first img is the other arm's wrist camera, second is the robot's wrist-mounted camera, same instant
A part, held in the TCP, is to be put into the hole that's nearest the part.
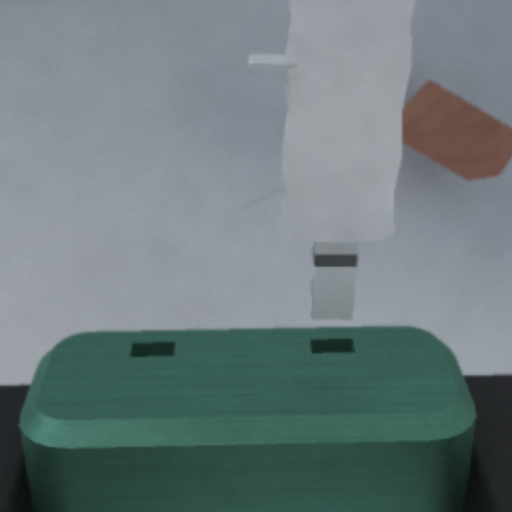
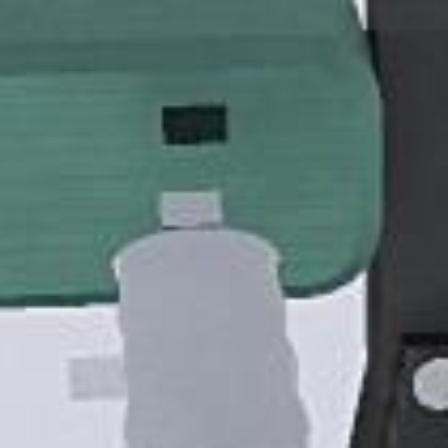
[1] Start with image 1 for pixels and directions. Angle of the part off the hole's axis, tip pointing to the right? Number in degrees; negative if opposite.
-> -2
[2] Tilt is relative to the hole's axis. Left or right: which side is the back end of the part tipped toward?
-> Right
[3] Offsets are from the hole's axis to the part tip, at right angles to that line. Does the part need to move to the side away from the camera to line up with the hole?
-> Yes
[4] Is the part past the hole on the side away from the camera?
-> No
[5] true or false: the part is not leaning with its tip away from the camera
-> false
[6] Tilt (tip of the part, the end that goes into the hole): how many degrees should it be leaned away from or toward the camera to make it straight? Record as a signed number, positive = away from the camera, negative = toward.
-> -2°
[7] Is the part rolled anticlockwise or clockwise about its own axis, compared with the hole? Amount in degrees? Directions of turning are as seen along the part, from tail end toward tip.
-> 0°
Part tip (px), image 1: (330, 314)
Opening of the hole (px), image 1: (332, 345)
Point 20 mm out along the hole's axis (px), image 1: (337, 177)
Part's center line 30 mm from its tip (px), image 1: (350, 23)
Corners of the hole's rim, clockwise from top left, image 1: (309, 339), (352, 338), (355, 352), (311, 353)
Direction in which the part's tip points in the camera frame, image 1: [-0.02, 0.86, 0.51]
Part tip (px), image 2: (189, 206)
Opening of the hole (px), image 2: (195, 124)
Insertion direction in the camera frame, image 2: [-0.06, -0.49, 0.87]
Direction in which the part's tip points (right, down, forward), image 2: [-0.09, -0.51, 0.86]
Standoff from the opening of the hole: 6 mm
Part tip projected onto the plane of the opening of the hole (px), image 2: (188, 175)
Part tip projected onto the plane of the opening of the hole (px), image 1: (329, 365)
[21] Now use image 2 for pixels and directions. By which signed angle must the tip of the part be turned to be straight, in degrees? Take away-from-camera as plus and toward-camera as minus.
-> +2°
